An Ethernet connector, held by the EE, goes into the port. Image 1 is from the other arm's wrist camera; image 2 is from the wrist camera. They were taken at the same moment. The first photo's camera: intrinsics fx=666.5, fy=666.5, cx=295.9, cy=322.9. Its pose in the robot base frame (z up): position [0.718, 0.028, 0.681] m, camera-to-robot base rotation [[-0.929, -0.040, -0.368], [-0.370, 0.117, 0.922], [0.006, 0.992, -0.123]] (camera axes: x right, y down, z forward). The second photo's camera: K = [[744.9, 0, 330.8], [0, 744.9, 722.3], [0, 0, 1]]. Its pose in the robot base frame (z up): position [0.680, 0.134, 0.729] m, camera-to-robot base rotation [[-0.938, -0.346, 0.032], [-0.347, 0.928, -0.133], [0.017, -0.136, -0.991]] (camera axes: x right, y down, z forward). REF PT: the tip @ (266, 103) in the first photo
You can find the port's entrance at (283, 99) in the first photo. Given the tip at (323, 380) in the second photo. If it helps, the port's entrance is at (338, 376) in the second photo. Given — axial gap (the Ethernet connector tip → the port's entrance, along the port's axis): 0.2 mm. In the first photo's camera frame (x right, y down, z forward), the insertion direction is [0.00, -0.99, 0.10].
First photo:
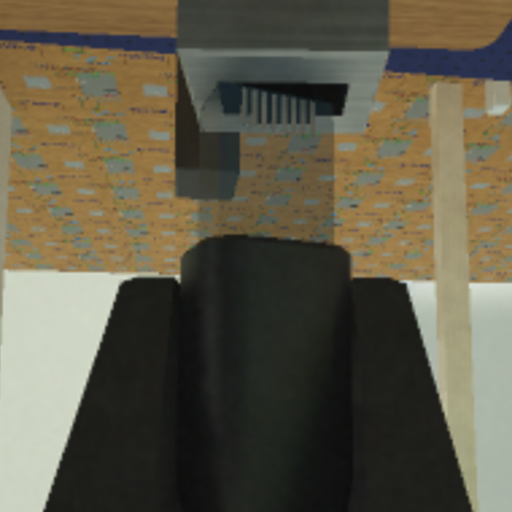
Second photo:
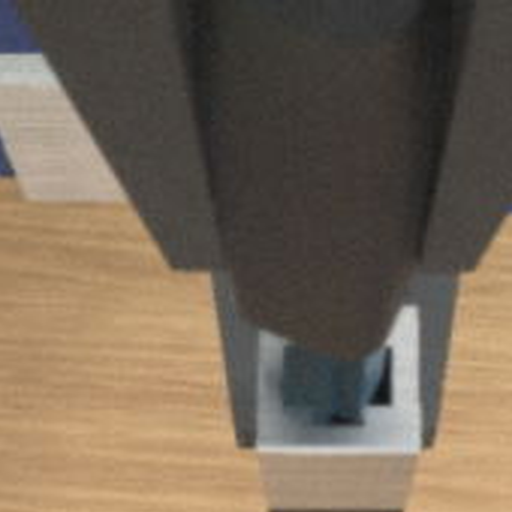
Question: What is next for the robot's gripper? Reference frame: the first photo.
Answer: Roll the Ethernet connector 23° counterclockwise, as seen from its rear end. Shift the Ethernet connector 0.2 cm right and 0.1 cm towards the camera. Then slide it straight in.

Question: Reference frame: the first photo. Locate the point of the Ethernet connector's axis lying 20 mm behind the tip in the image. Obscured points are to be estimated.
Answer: (264, 303)

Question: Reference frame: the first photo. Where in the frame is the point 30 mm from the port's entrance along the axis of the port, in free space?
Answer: (282, 406)

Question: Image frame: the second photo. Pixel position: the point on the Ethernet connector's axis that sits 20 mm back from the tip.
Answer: (322, 246)

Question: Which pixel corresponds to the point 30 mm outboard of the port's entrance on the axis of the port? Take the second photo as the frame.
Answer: (346, 137)

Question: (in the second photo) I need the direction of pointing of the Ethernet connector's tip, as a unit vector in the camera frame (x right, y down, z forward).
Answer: [-0.01, 0.12, 0.99]

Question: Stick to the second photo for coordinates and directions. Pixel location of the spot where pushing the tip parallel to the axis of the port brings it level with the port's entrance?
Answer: (323, 381)

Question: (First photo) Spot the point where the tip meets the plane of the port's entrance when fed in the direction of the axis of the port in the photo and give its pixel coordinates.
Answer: (266, 102)
